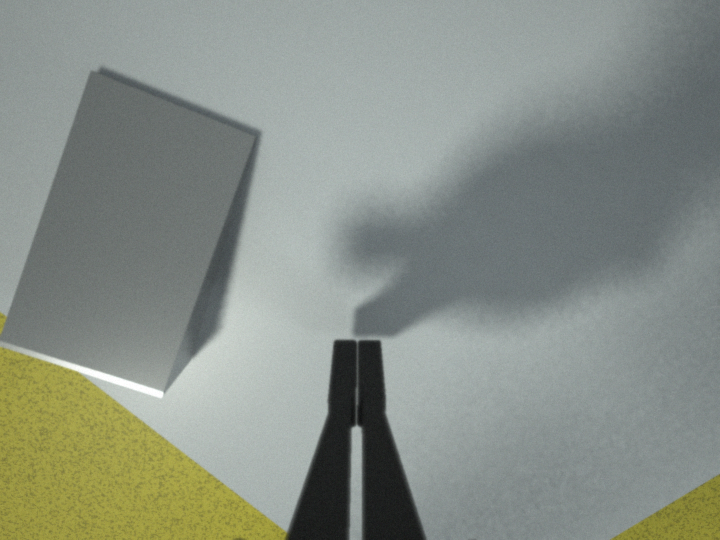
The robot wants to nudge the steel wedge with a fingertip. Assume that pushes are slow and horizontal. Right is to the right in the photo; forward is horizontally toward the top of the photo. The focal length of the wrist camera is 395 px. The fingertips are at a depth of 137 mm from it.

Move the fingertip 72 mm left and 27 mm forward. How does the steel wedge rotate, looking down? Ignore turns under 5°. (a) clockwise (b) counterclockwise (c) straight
c
